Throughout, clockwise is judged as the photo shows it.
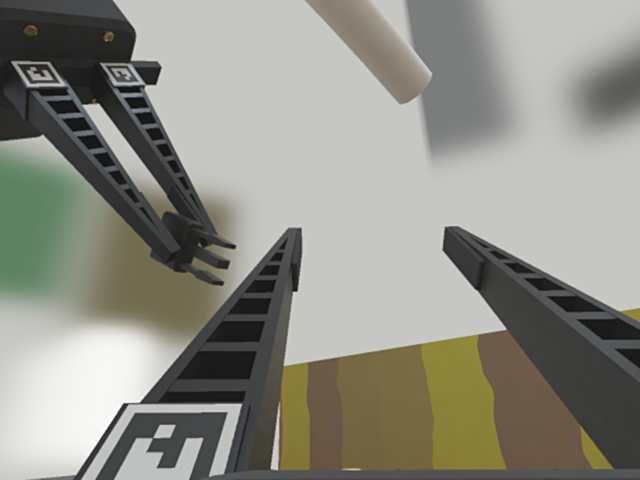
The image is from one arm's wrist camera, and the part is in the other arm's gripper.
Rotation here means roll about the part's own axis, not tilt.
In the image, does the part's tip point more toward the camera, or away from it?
toward
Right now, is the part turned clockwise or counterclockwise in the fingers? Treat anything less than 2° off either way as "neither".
clockwise
